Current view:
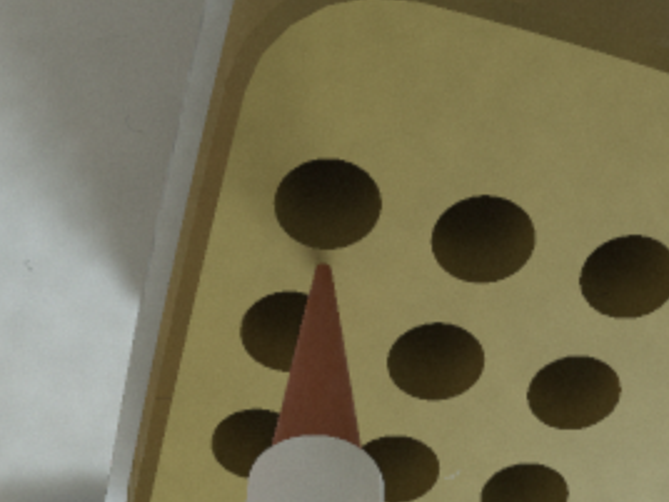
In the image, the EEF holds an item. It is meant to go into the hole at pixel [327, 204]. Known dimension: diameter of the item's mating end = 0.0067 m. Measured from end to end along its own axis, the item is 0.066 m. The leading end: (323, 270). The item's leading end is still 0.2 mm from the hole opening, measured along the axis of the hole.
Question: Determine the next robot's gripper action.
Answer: Move the item 6.1 mm toward the camera. Then slide it straight in.
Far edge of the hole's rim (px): (328, 249)
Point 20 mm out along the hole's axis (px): (329, 352)
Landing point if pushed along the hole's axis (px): (323, 269)
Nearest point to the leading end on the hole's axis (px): (327, 205)
